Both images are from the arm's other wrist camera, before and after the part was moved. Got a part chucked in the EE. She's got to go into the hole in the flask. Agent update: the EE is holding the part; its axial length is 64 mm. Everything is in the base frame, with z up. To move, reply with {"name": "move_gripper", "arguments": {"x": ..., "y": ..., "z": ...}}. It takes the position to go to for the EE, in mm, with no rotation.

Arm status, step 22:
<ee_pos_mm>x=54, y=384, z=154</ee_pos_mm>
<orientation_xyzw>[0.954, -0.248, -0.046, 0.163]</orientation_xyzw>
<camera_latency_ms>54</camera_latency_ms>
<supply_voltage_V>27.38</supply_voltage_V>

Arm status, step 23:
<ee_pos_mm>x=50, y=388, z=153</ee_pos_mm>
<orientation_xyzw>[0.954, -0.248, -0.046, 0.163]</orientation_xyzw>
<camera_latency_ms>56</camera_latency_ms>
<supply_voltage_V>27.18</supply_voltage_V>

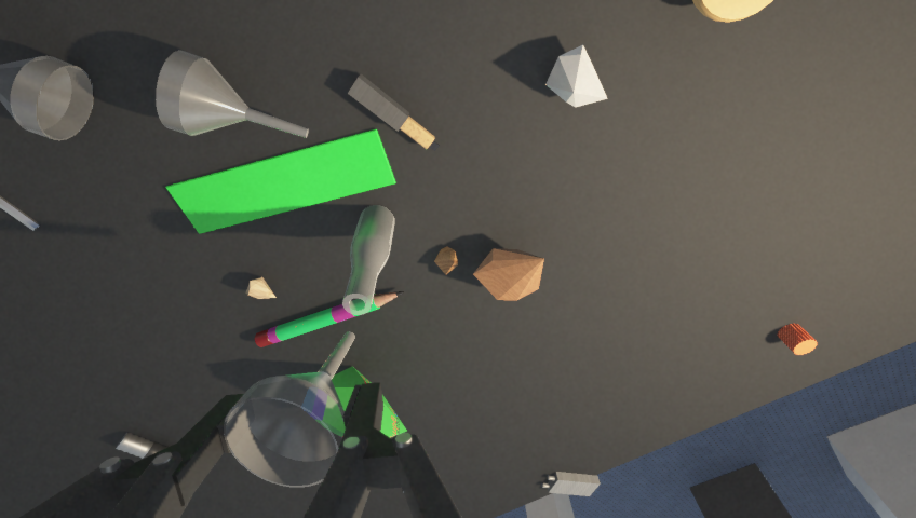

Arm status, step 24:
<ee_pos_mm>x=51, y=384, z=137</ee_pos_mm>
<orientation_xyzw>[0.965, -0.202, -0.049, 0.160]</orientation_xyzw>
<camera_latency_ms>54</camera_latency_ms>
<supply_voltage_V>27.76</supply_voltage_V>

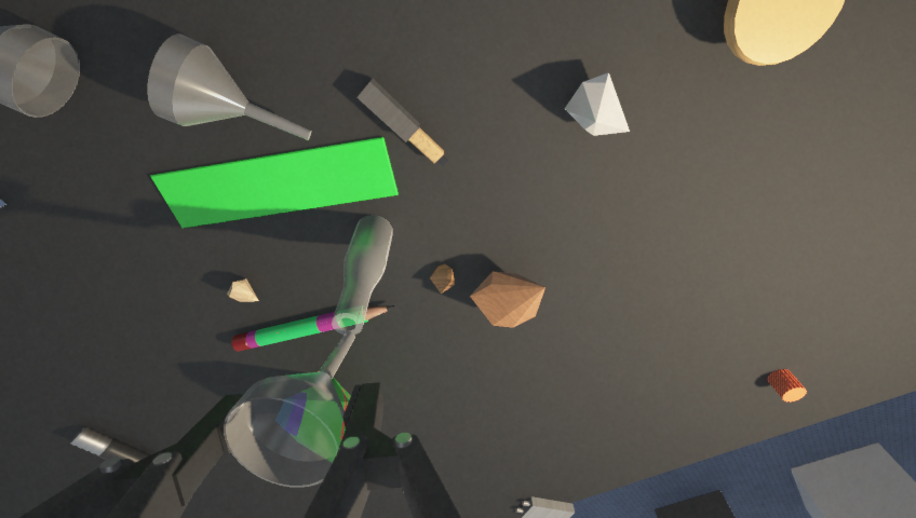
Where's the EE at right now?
x=51, y=384, z=137
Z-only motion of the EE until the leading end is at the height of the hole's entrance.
{"name": "move_gripper", "arguments": {"x": 51, "y": 384, "z": 136}}
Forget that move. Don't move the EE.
{"name": "move_gripper", "arguments": {"x": 51, "y": 384, "z": 137}}
